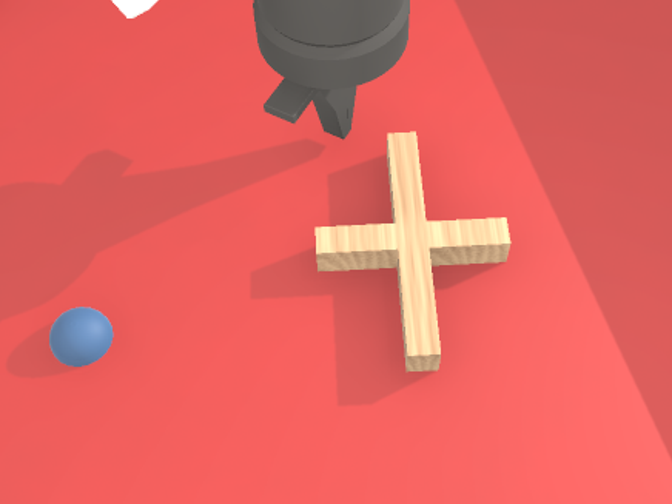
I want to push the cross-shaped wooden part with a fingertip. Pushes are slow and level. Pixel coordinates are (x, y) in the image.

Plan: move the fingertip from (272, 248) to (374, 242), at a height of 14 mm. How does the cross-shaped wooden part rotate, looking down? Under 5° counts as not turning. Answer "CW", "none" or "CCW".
none
